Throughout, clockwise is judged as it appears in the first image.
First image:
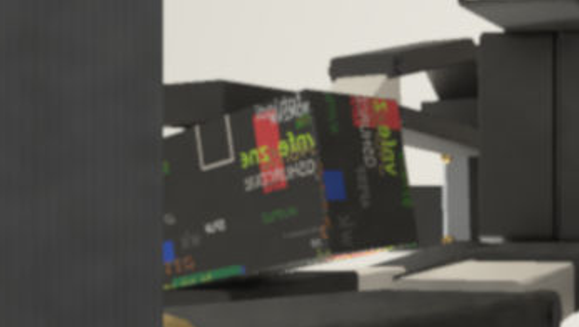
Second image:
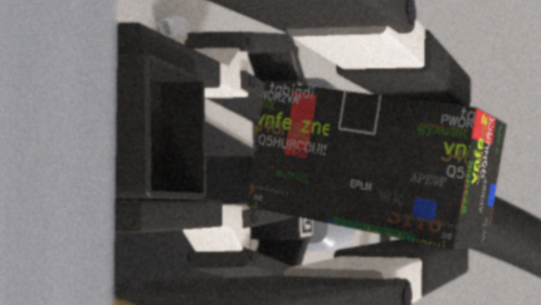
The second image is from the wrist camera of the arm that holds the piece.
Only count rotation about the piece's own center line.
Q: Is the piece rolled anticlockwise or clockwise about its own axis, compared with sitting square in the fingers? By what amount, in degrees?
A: 0°
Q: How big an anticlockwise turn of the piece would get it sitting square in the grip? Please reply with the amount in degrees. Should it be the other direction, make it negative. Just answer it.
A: 0
